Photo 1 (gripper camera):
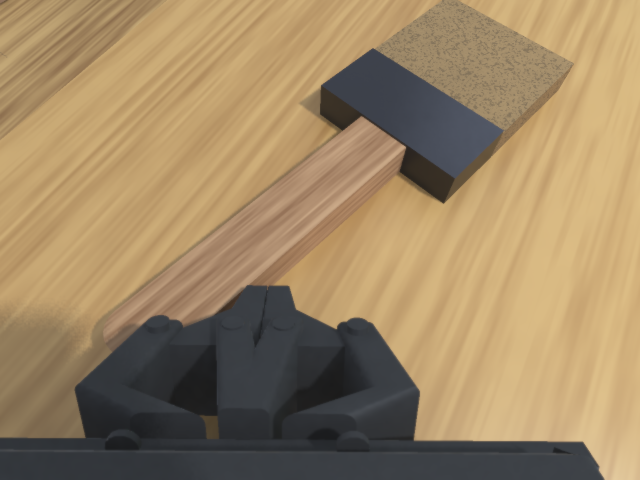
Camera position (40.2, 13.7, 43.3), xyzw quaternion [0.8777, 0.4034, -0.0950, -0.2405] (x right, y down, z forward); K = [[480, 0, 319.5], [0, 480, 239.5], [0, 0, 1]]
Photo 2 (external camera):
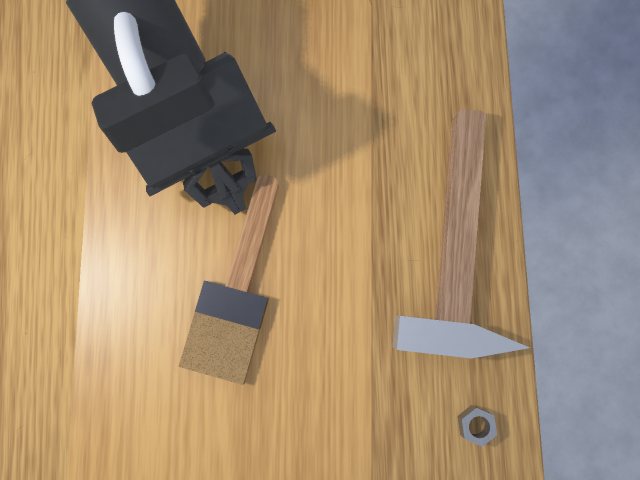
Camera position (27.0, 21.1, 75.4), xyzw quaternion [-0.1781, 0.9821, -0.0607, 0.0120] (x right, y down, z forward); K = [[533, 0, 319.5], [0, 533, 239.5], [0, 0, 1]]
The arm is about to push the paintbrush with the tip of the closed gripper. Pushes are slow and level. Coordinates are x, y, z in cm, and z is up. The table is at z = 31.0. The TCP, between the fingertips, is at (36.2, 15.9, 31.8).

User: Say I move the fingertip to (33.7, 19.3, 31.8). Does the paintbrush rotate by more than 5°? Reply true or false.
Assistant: true

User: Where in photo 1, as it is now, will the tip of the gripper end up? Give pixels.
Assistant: (306, 183)

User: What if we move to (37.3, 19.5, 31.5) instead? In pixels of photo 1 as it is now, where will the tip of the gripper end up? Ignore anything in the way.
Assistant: (397, 266)

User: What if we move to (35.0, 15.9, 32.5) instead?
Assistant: (237, 272)
